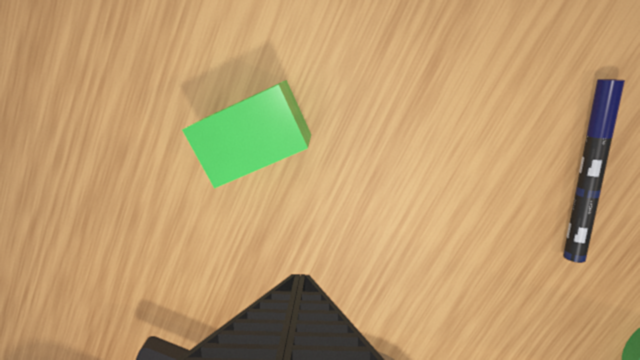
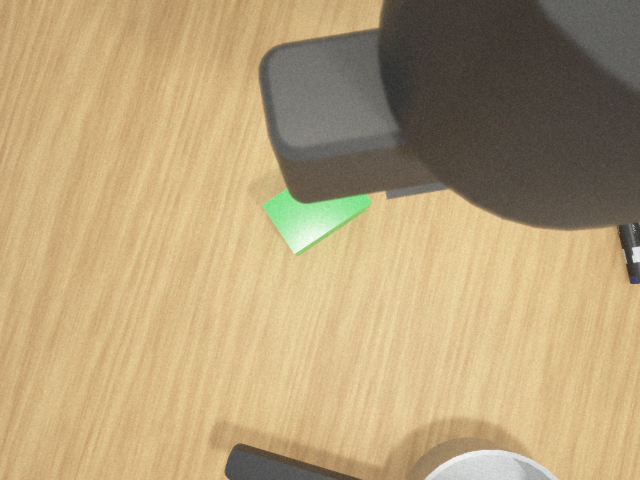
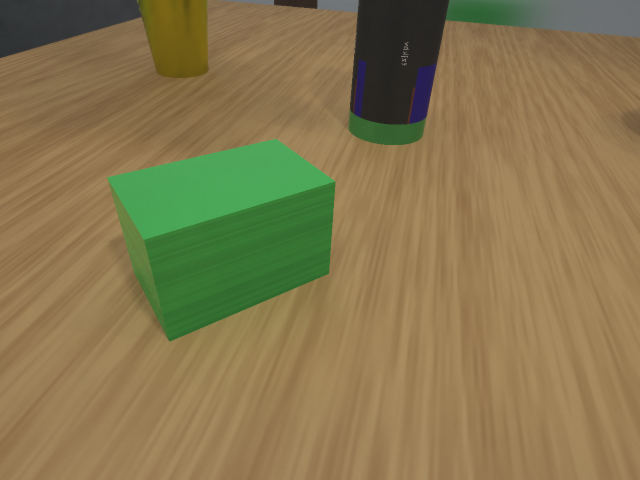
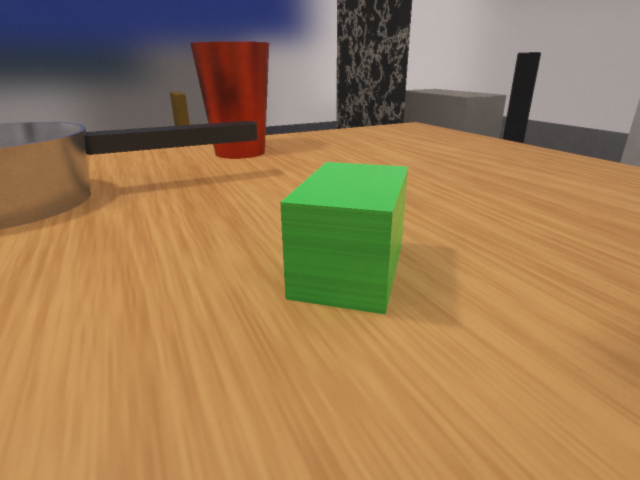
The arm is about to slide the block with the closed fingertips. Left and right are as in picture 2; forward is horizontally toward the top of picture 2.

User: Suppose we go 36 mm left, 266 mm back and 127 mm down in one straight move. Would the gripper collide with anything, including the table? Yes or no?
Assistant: No
